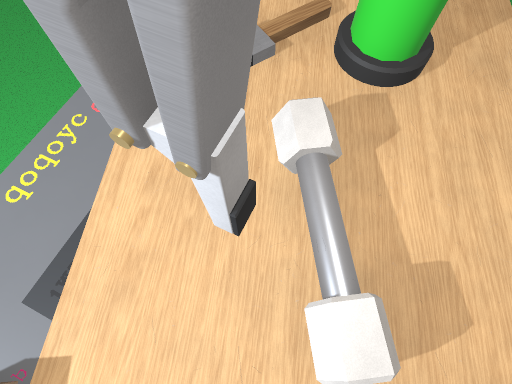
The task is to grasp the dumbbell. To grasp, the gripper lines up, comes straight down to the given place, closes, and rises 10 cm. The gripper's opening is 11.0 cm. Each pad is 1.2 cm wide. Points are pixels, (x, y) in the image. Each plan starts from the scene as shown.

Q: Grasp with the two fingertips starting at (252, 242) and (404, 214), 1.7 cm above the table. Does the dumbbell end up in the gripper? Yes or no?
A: Yes

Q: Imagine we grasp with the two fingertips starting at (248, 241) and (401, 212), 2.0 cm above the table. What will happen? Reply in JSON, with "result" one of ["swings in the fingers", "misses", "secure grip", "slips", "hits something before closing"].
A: {"result": "secure grip"}

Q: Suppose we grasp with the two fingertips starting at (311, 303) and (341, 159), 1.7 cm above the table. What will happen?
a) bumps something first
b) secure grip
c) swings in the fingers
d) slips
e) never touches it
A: a

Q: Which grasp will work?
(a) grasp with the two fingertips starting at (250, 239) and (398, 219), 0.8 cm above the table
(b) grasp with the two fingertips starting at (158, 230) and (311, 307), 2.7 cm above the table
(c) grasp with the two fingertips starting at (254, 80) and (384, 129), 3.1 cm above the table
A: (a)

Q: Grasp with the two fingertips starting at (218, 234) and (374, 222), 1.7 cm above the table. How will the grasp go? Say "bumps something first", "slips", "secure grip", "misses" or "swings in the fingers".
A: secure grip

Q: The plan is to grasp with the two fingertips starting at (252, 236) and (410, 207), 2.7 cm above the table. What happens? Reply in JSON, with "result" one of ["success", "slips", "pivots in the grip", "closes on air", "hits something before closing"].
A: {"result": "slips"}

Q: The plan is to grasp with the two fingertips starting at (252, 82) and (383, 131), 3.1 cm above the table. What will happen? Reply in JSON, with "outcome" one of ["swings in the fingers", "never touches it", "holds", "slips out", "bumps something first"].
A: {"outcome": "slips out"}

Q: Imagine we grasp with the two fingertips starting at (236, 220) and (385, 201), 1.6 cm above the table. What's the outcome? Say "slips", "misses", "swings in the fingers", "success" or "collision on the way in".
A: success

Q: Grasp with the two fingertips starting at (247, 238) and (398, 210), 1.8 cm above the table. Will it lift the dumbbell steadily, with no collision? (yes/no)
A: yes
